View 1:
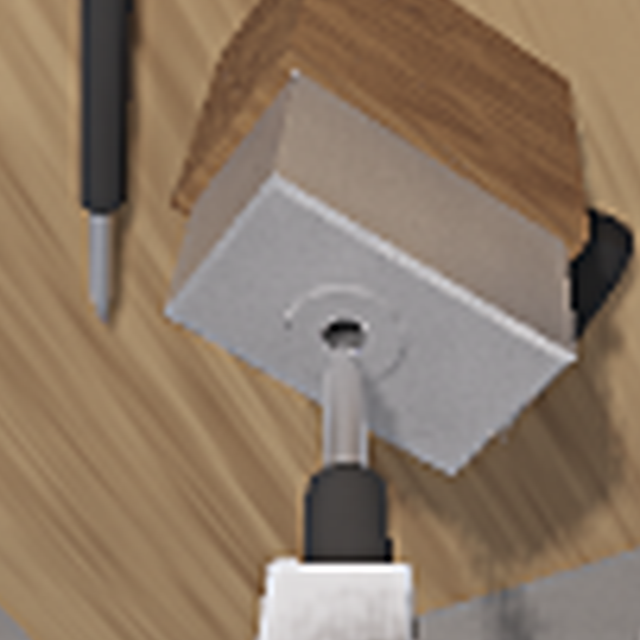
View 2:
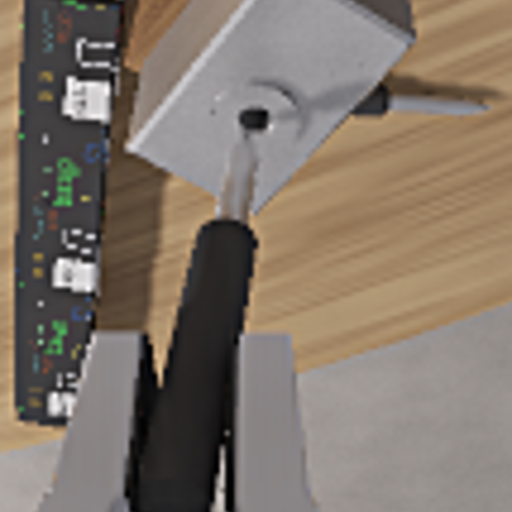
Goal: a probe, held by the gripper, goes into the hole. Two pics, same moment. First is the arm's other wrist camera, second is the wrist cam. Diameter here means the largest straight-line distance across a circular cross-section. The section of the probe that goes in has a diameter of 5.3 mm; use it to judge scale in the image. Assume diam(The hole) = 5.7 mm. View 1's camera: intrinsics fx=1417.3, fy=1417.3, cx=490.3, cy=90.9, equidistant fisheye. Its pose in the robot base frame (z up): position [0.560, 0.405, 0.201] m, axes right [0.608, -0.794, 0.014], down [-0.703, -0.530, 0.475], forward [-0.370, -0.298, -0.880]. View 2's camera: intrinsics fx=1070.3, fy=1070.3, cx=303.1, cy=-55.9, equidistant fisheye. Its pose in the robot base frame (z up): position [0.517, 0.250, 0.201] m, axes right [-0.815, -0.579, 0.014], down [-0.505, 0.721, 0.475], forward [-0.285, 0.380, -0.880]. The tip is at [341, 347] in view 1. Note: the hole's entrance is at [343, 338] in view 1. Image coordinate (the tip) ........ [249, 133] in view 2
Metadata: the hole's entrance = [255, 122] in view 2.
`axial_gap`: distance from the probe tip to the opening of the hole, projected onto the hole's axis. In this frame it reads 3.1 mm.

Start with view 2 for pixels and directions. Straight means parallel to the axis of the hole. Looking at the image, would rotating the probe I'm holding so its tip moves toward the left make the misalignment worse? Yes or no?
No
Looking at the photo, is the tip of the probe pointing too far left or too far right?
It's pointing too far right.
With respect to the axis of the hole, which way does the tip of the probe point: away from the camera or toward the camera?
away
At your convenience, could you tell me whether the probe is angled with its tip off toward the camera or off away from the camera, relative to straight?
Away
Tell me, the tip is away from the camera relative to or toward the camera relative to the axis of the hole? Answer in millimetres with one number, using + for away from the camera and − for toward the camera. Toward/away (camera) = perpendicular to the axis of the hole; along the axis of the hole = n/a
0.1
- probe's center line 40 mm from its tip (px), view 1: [348, 550]
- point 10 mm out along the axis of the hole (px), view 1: [338, 386]
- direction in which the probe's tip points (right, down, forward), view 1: [-0.11, -0.40, 0.91]
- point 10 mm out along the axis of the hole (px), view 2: [254, 158]
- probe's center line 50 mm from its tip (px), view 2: [207, 332]
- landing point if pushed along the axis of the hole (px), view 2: [249, 122]
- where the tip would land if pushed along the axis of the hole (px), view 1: [343, 332]
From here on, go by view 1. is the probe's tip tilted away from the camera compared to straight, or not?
yes
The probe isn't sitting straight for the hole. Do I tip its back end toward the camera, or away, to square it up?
Away
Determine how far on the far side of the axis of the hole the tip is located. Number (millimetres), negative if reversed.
-1.0
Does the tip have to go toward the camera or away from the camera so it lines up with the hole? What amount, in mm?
away, 1.0 mm
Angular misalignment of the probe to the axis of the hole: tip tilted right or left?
left
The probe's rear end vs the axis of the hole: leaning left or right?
right
